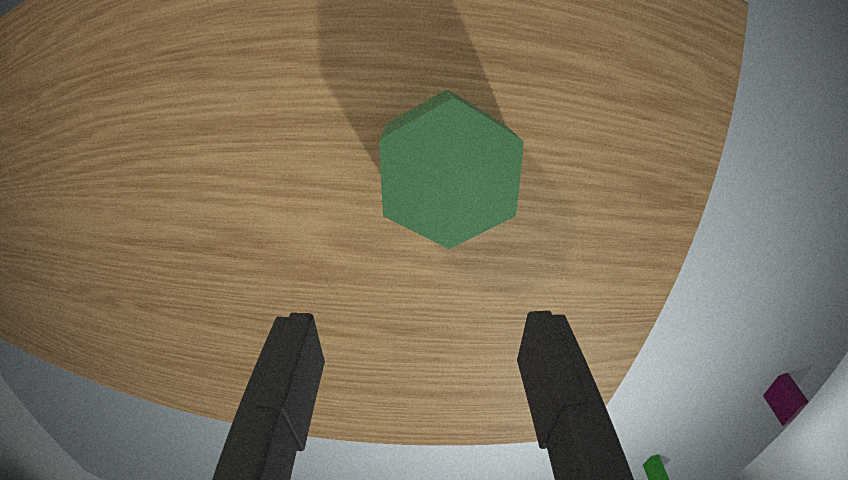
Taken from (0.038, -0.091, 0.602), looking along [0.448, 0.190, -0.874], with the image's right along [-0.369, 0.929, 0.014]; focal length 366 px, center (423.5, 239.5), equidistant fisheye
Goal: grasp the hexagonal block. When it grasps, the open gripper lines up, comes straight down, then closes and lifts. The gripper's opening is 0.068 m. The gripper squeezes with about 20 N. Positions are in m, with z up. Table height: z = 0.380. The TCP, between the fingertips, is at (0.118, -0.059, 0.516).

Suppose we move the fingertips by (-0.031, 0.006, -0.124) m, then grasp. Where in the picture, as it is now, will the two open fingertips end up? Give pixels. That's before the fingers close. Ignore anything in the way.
(391, 154) and (505, 155)

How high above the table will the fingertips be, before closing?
0.012 m

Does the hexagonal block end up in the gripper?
No.

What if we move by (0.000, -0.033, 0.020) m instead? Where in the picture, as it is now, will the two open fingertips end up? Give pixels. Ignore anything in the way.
(206, 350) and (435, 362)

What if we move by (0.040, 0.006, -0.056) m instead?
(337, 317) and (467, 317)
